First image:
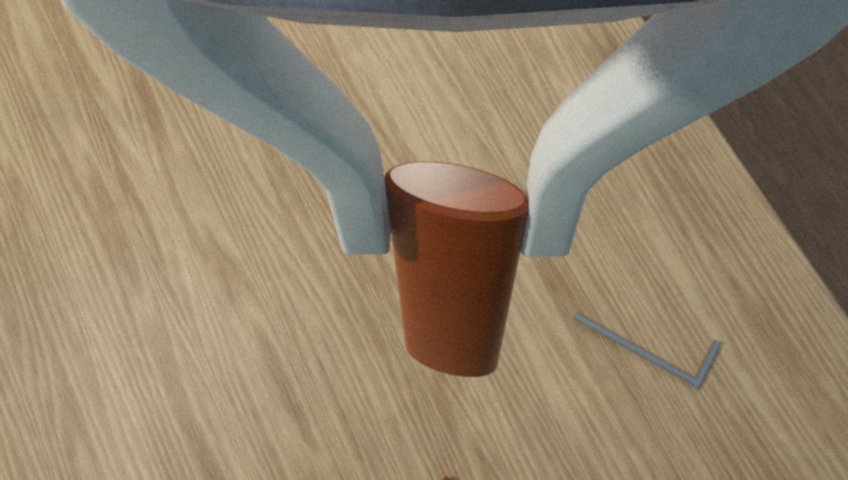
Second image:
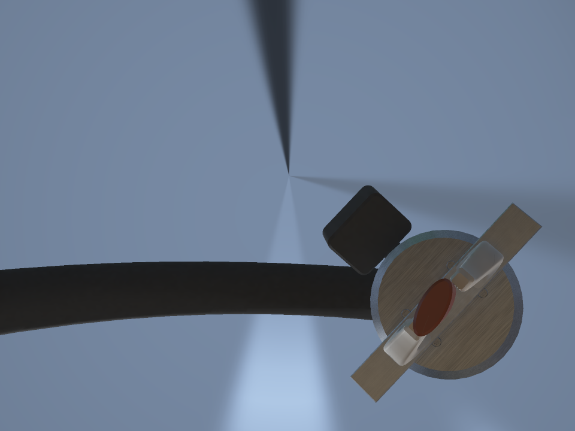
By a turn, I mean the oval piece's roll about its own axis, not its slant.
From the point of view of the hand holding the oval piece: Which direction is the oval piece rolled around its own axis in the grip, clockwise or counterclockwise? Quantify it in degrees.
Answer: clockwise, 14 degrees
